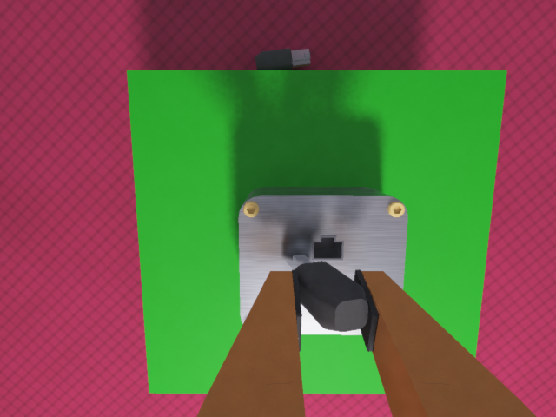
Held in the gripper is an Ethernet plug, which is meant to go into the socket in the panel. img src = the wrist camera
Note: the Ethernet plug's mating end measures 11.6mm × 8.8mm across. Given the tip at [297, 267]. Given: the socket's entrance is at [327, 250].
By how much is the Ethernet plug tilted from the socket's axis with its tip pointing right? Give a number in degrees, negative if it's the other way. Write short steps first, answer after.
Tip at [297, 267]
30 mm back along its center line: [330, 296]
If it were straight, that would be at [304, 299]
The difference has a component of 25.6 px right
At about 2.99 px/mm, that's 25.6 / 2.99 = 8.6 mm
Its tail end leans asin(8.6 / 30) = 17° that way, so its tip points left
=> -17
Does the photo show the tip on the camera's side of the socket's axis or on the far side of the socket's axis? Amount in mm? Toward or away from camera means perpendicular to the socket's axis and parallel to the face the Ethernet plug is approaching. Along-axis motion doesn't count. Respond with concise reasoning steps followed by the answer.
Tip at [297, 267], socket at [327, 250]
Gap along the axis ≈ 4.4 mm
Pushed straight in, it lands at [297, 264]
Its miss has a component of 3.3 px away from the camera
Scale that way ≈ 2.21 px/mm
Offset = 3.3 / 2.21 = 1.5 mm
=> 1.5 mm to the far side
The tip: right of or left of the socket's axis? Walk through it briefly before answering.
Tip at [297, 267], socket at [327, 250]
Gap along the axis ≈ 4.4 mm
Pushed straight in, it lands at [297, 264]
Its miss has a component of 33.3 px left
Scale that way ≈ 2.31 px/mm
Offset = 33.3 / 2.31 = 14.4 mm
=> Left
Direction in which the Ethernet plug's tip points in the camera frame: [-0.29, -0.14, 0.95]
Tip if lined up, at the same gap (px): [329, 253]
